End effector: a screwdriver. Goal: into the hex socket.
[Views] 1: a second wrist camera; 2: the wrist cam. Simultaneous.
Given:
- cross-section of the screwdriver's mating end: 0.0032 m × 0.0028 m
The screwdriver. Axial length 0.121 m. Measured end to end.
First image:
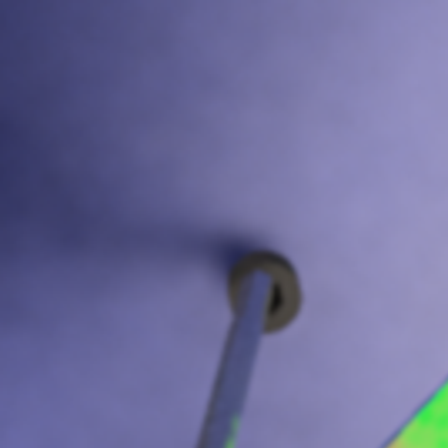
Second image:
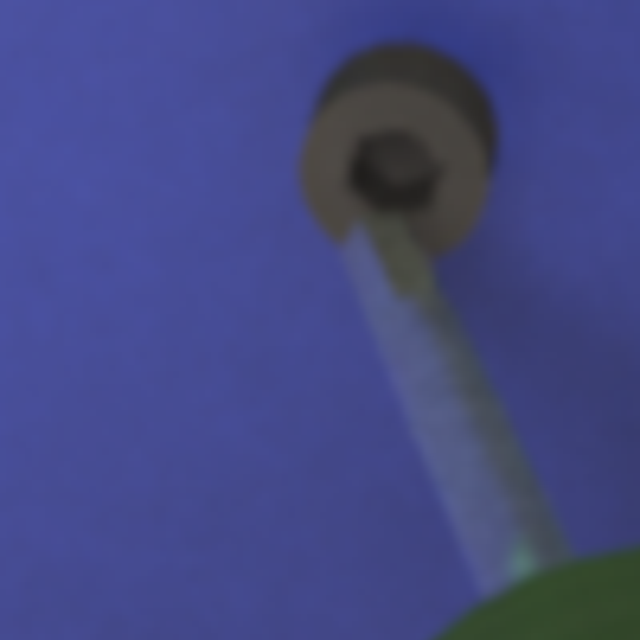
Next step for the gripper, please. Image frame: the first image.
Tilt the screwdriver's rear end 12° to the right and 8° nearer to the camera, pivoting on its tip. Roll it 14° anticlockwise, as seen from its rear end. Move the screwdriver 2.2 mm further from the camera. Then slide it straight in.
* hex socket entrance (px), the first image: (265, 299)
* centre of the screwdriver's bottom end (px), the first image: (258, 284)
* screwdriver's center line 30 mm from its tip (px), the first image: (216, 440)
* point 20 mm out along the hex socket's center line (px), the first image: (280, 362)
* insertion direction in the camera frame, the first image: [0.01, -0.45, 0.89]
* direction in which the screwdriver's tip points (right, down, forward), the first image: [0.18, -0.60, 0.78]
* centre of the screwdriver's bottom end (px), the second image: (381, 248)
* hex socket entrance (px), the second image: (393, 176)
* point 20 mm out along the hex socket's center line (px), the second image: (333, 387)
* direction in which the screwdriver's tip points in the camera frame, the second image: [-0.25, -0.49, 0.84]
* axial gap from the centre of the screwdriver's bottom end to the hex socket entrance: 1.8 mm
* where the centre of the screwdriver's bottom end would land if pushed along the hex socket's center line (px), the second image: (385, 230)
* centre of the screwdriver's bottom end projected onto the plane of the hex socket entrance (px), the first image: (257, 278)
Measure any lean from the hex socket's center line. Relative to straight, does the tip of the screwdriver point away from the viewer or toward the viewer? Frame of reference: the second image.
away
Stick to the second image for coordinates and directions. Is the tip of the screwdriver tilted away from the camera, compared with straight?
Yes
